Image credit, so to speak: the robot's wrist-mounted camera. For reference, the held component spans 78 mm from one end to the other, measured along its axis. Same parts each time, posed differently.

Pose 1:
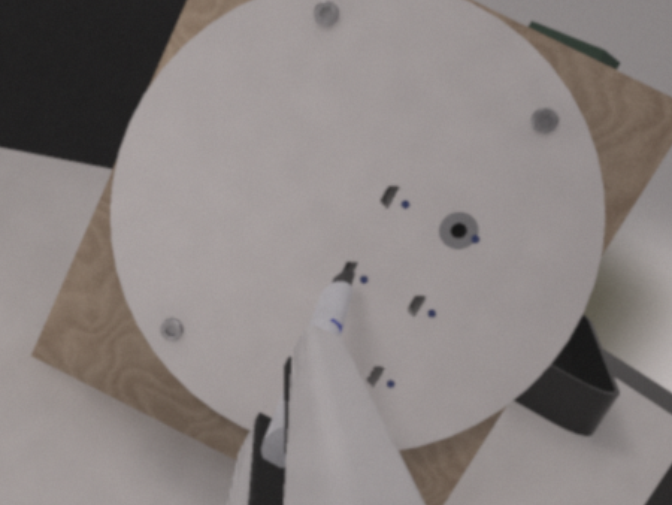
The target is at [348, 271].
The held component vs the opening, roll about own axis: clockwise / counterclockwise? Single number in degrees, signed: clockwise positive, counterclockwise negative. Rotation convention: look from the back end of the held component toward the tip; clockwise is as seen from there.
23
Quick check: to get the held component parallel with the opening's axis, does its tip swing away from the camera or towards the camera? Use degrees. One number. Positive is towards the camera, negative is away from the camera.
-2
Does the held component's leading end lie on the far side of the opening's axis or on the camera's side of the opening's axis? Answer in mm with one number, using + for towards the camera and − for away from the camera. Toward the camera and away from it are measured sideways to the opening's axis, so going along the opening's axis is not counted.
2.0
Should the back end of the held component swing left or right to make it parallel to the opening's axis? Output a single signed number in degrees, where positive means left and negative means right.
-6

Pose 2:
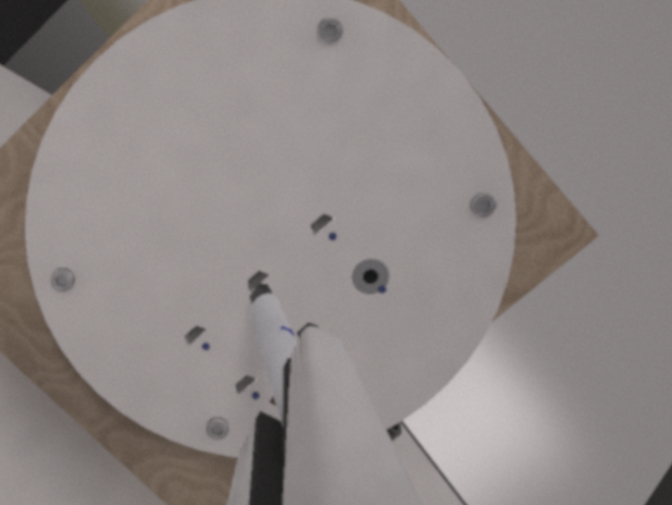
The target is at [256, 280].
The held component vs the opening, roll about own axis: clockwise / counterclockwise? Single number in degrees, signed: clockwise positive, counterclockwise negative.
-13
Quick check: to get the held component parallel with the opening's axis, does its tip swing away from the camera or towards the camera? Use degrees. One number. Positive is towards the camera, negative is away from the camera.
3
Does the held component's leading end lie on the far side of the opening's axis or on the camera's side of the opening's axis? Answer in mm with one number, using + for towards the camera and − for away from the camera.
0.1
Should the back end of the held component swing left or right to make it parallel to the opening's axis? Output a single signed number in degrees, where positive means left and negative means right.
4

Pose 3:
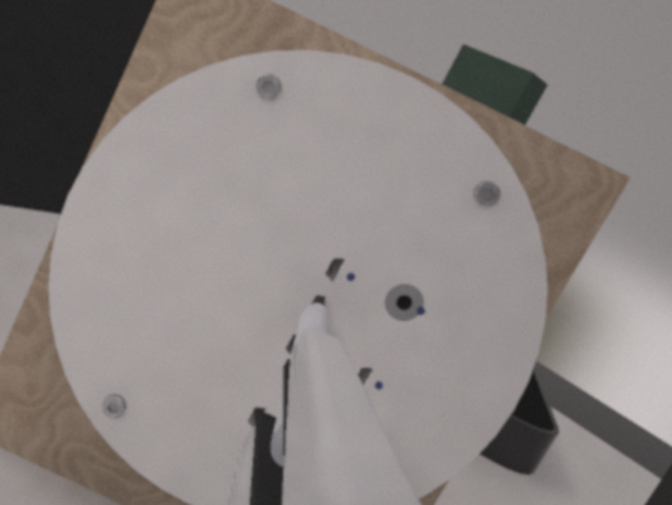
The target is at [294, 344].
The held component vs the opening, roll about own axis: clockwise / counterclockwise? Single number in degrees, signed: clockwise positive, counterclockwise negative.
0
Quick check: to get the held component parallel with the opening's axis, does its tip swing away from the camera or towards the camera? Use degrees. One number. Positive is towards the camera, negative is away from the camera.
3
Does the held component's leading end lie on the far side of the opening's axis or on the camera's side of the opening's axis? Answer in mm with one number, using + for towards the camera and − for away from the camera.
10.3
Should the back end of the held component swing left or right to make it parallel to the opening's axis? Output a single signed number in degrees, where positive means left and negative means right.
-4

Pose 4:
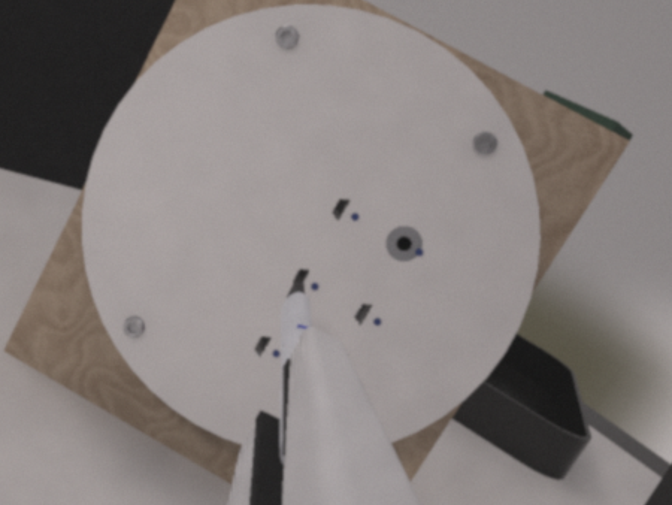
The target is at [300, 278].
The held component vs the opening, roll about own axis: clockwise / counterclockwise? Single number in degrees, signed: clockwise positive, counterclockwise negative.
-2
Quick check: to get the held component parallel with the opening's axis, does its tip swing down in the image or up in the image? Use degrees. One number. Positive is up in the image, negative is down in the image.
-3
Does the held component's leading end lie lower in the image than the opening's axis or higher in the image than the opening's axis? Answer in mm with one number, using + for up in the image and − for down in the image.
1.6
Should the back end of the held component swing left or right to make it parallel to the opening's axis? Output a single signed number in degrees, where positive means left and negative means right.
5
